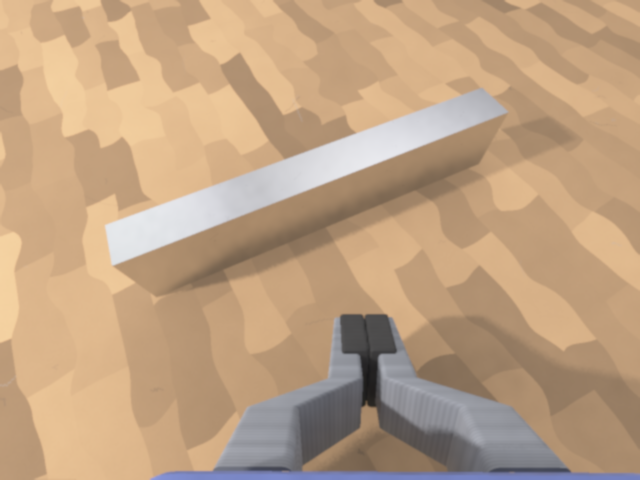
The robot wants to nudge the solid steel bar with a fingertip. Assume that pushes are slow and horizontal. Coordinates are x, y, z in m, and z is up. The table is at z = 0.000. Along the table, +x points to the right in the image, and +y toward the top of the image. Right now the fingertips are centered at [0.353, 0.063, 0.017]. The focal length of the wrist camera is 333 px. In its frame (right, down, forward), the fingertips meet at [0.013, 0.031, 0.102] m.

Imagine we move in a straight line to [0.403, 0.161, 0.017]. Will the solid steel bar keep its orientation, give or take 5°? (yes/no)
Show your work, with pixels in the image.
The push goes from [362, 341] to [462, 114].
In the image, it goes mostly up.
The center of mass is at [324, 189].
The push's line passes right of the center of mass.
Pushing up, right of the center of mass, turns it counterclockwise.
Answer: no

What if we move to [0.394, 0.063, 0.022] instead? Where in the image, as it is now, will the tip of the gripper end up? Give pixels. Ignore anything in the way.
[506, 337]

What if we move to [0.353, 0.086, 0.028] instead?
[361, 257]

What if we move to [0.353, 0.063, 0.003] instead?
[359, 350]

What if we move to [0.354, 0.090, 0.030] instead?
[365, 242]
